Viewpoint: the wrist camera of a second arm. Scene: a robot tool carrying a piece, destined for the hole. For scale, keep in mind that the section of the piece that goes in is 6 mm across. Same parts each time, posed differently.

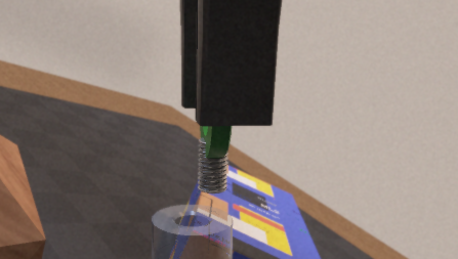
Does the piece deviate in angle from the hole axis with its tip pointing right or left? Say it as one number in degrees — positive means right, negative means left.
0

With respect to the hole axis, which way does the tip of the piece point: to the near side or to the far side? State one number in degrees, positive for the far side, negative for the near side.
3
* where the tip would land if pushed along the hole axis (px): (211, 218)
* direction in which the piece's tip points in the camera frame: [-0.01, 0.99, 0.16]

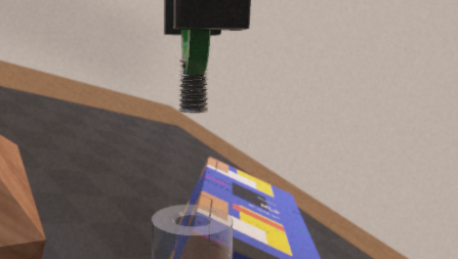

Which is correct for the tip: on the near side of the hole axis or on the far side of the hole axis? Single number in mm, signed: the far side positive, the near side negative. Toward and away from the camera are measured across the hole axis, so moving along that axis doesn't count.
0.0

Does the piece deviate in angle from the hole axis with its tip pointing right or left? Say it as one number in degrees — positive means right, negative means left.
0

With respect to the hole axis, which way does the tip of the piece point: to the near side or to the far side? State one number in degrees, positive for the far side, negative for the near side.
0
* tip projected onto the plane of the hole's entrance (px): (192, 218)
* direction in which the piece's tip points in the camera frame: [-0.01, 0.99, 0.11]

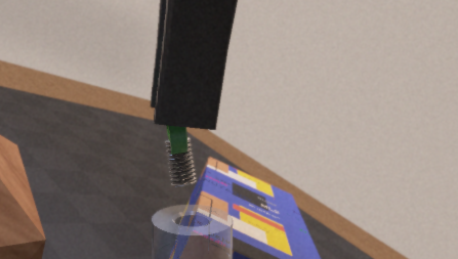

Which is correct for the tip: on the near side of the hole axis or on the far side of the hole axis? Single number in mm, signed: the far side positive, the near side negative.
10.7

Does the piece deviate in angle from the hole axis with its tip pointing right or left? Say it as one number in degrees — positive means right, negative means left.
9

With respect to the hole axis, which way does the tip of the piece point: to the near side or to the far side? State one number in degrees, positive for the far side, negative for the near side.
-5
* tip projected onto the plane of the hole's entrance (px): (183, 200)
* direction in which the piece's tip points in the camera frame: [0.15, 0.99, 0.03]

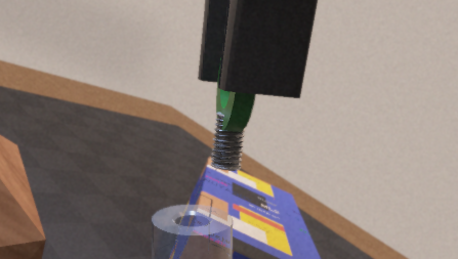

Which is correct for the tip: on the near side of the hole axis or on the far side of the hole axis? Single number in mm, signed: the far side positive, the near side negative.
-3.8

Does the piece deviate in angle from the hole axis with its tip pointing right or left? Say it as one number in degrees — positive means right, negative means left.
-5

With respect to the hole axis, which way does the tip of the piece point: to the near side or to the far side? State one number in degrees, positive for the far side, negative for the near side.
-1
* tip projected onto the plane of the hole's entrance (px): (224, 227)
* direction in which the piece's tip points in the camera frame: [-0.11, 0.99, 0.10]

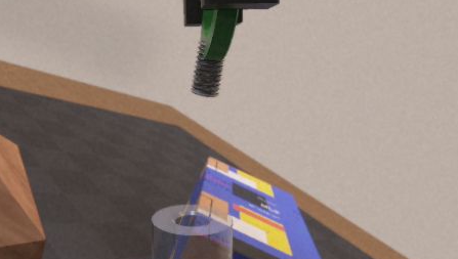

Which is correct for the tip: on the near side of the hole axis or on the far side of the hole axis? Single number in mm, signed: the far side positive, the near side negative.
1.9

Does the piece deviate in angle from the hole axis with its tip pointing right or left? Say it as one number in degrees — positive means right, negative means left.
-9

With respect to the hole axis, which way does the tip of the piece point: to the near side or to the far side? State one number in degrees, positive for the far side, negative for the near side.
10
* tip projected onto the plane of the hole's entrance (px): (202, 215)
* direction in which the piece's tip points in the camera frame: [-0.16, 0.95, 0.29]

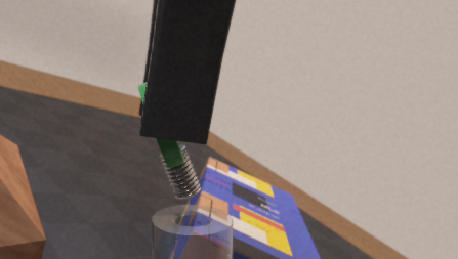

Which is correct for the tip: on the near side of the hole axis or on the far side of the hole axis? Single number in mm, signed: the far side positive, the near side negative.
5.5

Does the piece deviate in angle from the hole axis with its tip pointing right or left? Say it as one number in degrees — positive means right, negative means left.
21

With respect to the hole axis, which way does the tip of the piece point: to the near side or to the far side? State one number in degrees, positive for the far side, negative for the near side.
3
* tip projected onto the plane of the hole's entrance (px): (188, 208)
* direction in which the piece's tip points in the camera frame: [0.34, 0.93, 0.16]

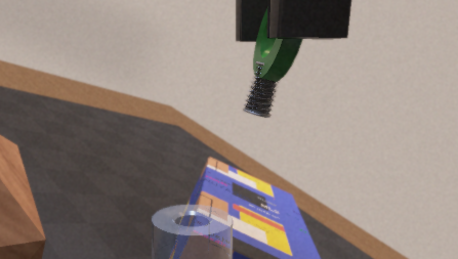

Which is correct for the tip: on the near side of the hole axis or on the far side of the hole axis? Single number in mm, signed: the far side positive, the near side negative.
2.4

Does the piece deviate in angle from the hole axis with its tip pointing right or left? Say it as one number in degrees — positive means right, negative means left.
-14
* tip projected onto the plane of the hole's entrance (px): (253, 216)
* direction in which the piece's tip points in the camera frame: [-0.25, 0.96, 0.12]

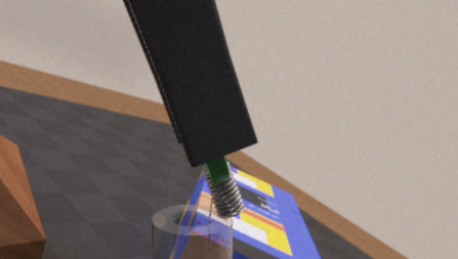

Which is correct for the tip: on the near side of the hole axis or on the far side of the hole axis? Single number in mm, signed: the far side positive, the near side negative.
1.5

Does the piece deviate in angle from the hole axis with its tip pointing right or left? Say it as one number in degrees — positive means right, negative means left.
20
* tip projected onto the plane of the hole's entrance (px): (231, 217)
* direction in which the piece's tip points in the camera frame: [0.34, 0.94, 0.10]
